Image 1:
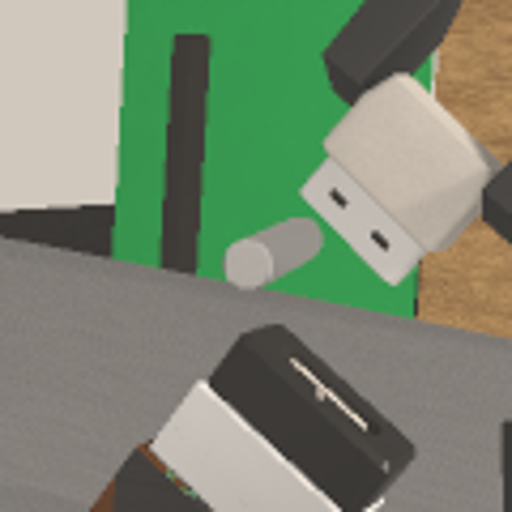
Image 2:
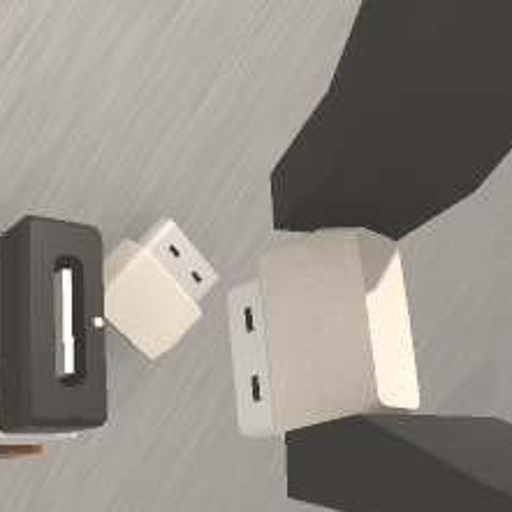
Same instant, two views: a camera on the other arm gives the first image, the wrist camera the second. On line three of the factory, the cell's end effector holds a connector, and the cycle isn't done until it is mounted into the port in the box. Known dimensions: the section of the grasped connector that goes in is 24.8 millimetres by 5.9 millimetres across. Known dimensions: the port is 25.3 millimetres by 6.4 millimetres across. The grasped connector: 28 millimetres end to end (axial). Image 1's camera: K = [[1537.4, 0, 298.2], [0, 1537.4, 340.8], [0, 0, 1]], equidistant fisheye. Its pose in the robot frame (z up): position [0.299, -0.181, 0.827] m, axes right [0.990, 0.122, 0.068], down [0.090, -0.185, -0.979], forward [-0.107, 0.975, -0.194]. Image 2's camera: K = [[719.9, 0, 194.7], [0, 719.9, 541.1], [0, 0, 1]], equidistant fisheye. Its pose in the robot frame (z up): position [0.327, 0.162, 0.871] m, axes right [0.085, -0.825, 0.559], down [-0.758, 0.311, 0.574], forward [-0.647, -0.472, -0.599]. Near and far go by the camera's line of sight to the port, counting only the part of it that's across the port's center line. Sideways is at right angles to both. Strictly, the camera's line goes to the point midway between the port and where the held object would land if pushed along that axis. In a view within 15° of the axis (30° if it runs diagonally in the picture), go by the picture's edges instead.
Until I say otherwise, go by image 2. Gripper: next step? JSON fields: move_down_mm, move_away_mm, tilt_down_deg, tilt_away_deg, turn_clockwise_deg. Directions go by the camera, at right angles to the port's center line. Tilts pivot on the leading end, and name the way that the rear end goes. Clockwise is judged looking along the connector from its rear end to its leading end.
{"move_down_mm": -16.4, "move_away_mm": -9.0, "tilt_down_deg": 4, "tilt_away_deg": -1, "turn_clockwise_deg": -1}
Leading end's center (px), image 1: (348, 237)
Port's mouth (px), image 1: (331, 390)
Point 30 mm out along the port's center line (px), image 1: (423, 274)
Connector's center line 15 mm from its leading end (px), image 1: (401, 177)
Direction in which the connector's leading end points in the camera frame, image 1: [-0.62, 0.69, 0.38]
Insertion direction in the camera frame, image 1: [-0.56, 0.74, 0.37]
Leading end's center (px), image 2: (245, 362)
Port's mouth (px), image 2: (70, 319)
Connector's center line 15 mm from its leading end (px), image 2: (315, 339)
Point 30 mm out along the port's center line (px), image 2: (171, 276)
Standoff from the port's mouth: 30.4 mm
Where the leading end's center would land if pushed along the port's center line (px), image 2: (135, 388)
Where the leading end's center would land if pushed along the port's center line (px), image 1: (255, 360)
